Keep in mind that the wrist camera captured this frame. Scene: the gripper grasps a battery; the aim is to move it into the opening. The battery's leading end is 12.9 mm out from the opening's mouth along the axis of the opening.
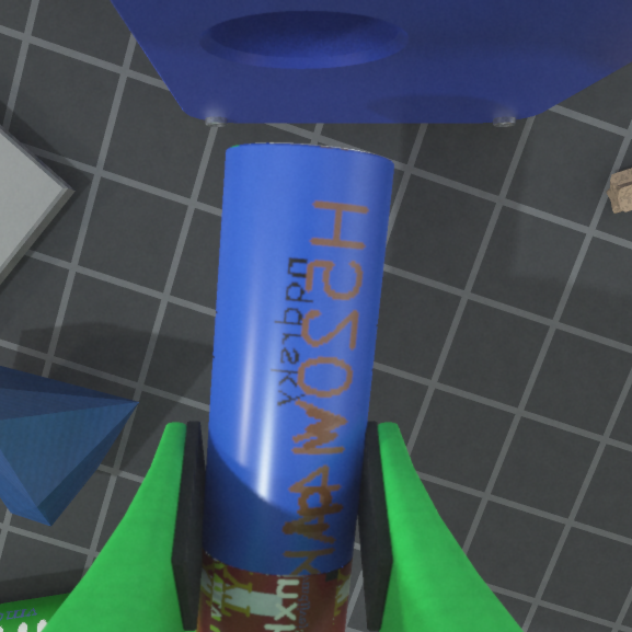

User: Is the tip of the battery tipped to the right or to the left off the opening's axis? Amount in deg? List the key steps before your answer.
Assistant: Tip at (310, 155)
50 mm back along its center line: (278, 535)
If it were straight, that would be at (307, 536)
The difference has a component of 29.3 px to the left
At about 7.25 px/mm, that's 29.3 / 7.25 = 4.0 mm
Its back end leans asin(4.0 / 50) = 5° that way, so its tip points to the right
Final answer: 5° right
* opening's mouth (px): (303, 43)
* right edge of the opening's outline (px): (398, 42)
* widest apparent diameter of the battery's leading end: 169 px
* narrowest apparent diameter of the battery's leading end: 24 px
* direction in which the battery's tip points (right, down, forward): [0.08, -0.98, -0.20]
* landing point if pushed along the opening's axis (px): (311, 43)
